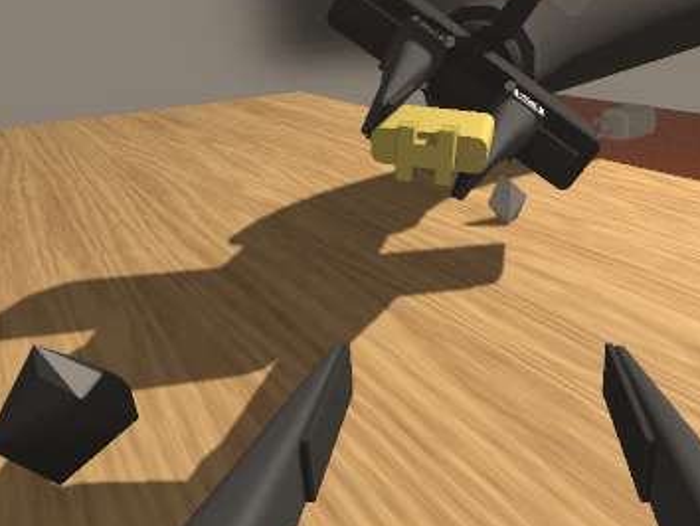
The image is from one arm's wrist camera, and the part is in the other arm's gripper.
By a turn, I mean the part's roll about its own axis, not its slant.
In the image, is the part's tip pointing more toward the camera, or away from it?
toward
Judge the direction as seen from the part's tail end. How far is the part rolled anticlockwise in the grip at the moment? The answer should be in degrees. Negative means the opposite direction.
-30
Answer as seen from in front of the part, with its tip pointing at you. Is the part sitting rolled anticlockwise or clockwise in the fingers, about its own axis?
anticlockwise
